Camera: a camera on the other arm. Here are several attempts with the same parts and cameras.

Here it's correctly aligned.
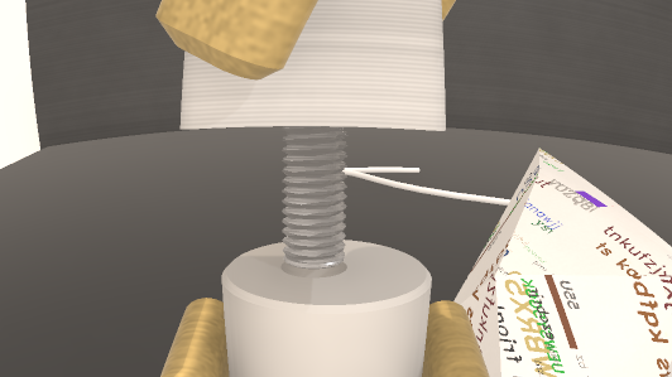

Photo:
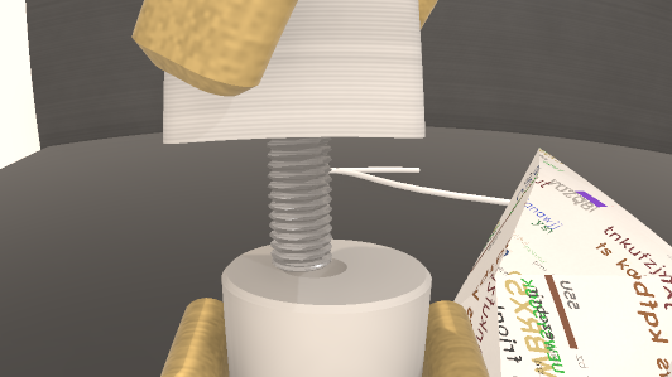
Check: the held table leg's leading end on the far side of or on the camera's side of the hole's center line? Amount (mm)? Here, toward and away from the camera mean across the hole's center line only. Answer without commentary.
far side, 1.1 mm
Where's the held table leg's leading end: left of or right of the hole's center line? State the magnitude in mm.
left, 1.6 mm
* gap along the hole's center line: 0.3 mm

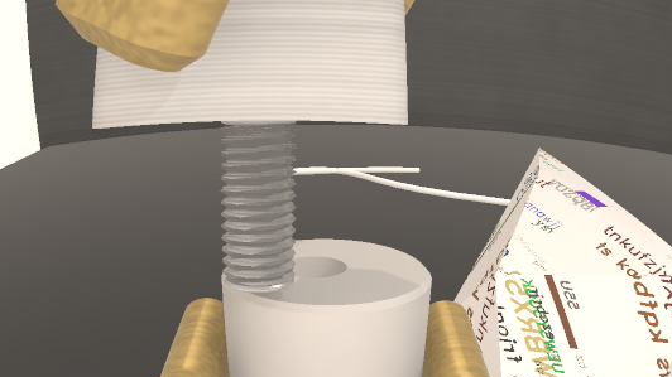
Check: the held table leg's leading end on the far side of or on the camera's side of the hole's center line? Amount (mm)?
camera's side, 9.7 mm
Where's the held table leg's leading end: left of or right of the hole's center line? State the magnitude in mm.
left, 6.5 mm
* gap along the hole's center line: 1.7 mm

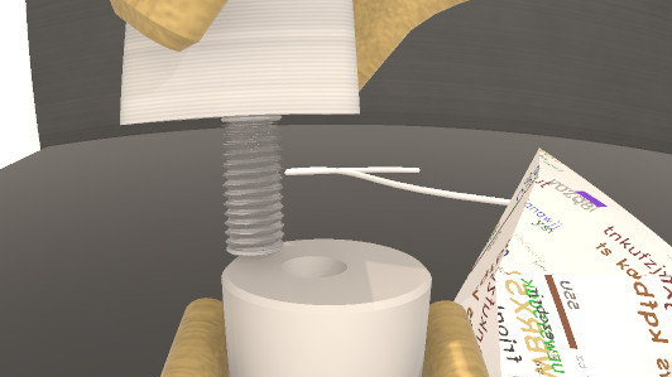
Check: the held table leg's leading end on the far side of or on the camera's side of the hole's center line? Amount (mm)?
far side, 4.3 mm
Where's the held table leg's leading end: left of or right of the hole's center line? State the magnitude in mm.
left, 7.6 mm
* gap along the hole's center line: 1.1 mm

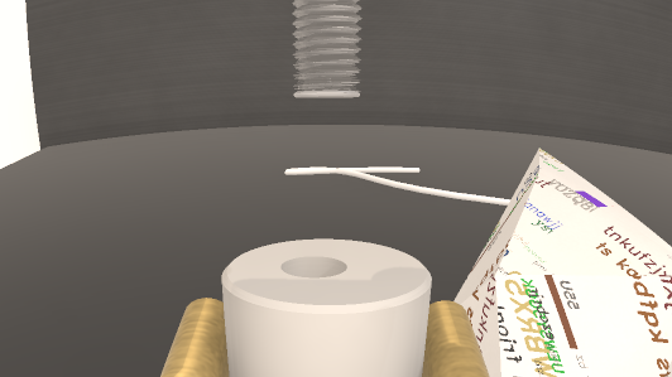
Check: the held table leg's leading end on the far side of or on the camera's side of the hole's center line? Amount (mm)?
camera's side, 0.4 mm
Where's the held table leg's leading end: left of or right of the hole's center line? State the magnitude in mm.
right, 1.3 mm
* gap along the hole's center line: 21.4 mm
